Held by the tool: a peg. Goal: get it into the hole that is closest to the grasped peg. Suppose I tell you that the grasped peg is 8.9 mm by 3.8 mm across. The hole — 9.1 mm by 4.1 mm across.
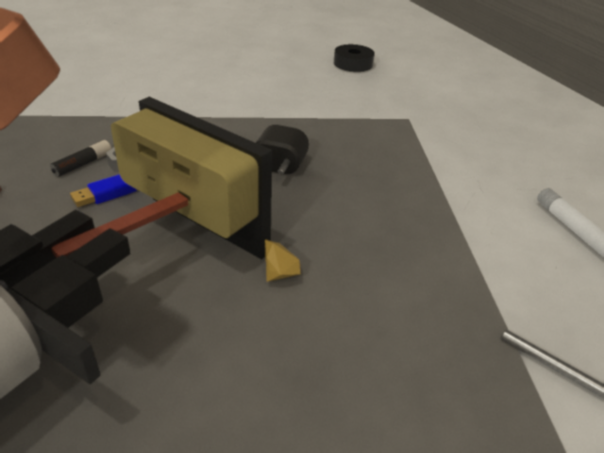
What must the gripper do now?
Tilt the peg's rear end 7° toward the bottom of the picture and 5° toward the viewer, pivoting on its tip. Move the peg 0.8 mm toward the top of the picture and 1.0 mm away from the viewer. Then push it straight in.
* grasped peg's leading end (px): x=183, y=198
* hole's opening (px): x=184, y=196
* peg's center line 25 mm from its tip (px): x=143, y=216
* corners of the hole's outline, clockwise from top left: x=177, y=190, x=189, y=196, x=190, y=202, x=178, y=196
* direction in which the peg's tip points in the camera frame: [0.70, -0.40, 0.60]
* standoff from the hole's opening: 1.6 mm
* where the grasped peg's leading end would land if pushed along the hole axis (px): x=185, y=197
